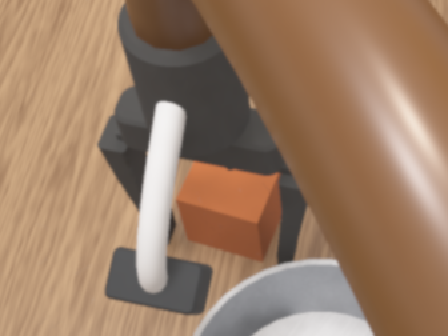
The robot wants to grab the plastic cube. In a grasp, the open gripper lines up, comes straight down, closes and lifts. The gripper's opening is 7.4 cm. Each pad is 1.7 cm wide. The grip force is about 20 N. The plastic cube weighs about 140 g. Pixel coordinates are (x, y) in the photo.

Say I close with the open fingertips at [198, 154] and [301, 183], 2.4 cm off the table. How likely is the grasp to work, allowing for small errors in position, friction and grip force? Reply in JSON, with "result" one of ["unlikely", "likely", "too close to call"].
{"result": "likely"}
